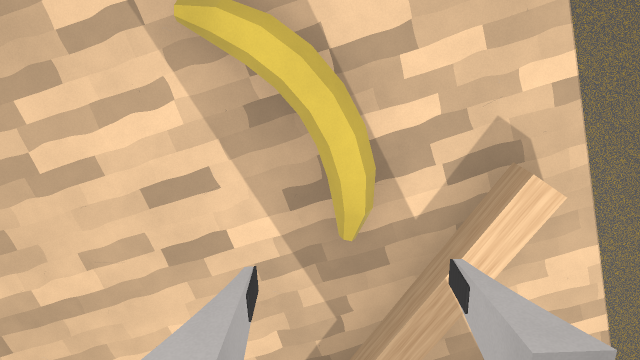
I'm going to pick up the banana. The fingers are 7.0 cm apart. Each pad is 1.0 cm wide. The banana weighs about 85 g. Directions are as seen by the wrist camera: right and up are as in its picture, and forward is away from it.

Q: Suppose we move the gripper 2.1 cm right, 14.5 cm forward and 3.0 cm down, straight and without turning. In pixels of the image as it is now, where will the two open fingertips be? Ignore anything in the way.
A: (317, 272) and (414, 268)

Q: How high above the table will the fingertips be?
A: -0.6 cm

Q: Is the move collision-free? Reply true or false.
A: false

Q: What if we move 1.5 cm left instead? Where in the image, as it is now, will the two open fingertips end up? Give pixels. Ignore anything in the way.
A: (216, 278) and (407, 271)

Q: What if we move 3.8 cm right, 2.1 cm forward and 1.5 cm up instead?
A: (355, 230) and (522, 223)

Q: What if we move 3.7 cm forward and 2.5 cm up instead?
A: (270, 204) and (423, 198)
